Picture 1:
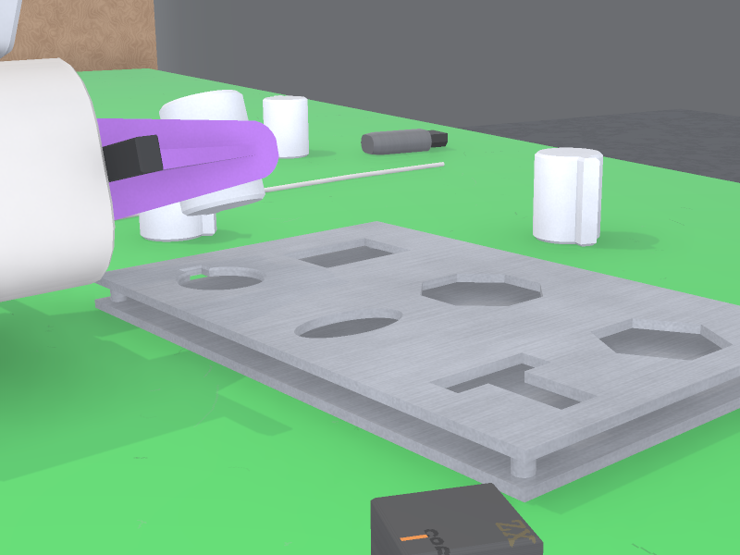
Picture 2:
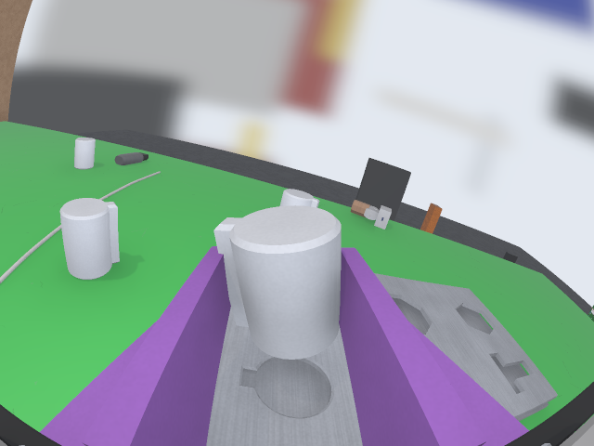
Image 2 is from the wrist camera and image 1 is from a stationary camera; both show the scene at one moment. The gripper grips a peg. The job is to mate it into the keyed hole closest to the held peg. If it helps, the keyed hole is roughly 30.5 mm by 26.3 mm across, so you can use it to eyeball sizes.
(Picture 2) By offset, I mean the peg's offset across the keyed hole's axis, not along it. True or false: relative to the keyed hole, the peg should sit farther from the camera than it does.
False
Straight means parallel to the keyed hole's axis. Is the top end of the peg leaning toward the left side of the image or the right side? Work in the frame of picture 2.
Left side
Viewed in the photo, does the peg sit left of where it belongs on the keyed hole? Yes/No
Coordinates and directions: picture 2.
Yes
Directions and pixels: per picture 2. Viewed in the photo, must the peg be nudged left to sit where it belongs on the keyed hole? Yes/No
No
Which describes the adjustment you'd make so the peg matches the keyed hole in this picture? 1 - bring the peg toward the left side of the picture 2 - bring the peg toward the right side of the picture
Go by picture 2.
2
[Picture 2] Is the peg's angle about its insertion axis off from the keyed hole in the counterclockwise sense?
No.
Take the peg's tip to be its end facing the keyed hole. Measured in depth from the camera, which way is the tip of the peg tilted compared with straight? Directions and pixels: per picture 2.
Away from the camera
